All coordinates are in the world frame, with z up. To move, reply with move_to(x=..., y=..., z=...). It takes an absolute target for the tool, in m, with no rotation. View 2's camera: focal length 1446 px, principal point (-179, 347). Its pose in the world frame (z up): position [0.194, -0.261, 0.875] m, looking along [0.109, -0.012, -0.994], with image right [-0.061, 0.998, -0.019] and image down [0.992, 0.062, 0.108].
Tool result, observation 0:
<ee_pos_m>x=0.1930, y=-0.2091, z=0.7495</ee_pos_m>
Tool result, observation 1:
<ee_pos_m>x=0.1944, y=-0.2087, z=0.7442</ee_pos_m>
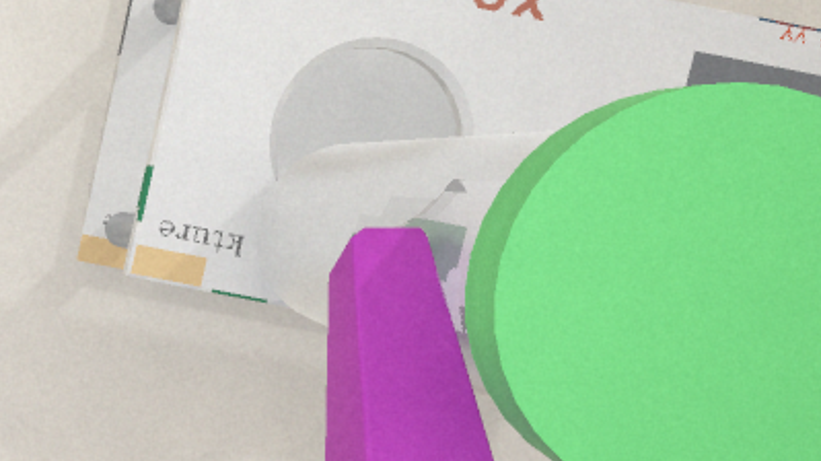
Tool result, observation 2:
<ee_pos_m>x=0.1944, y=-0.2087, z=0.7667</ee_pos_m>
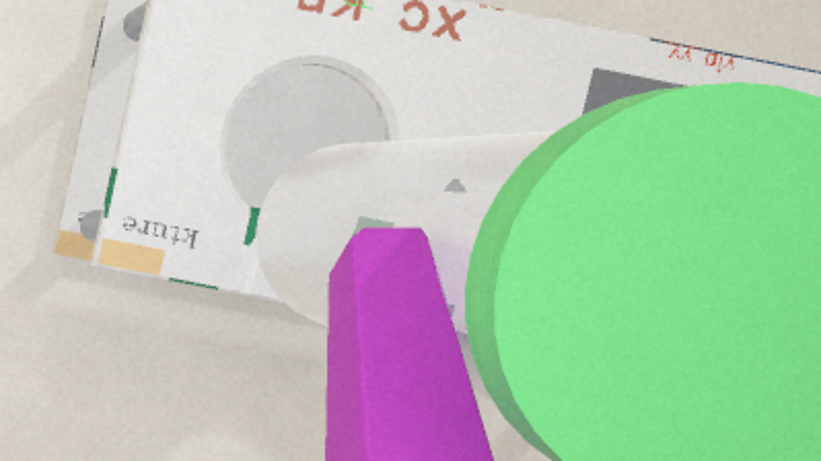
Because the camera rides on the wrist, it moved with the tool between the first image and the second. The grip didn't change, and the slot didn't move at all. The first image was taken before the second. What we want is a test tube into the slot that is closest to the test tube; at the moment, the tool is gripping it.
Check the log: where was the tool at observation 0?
x=0.1930, y=-0.2091, z=0.7495

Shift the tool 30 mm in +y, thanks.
move_to(x=0.1944, y=-0.1787, z=0.7667)
